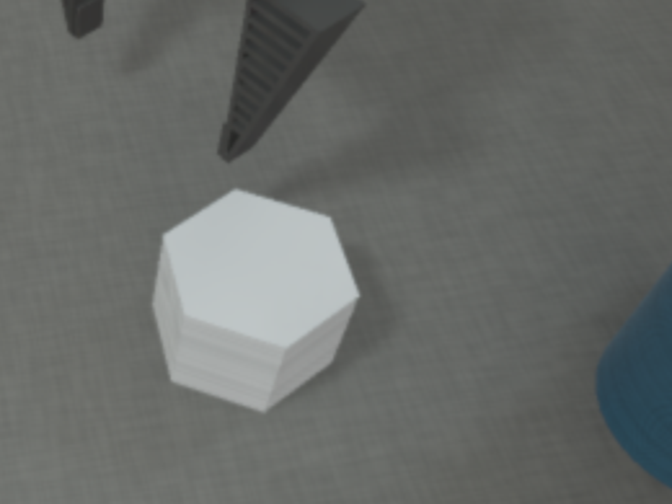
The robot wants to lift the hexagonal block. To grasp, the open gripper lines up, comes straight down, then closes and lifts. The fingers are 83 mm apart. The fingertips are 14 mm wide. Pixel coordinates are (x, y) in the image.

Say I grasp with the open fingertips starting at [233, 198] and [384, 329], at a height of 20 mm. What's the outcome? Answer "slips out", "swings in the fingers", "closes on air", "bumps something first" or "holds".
slips out
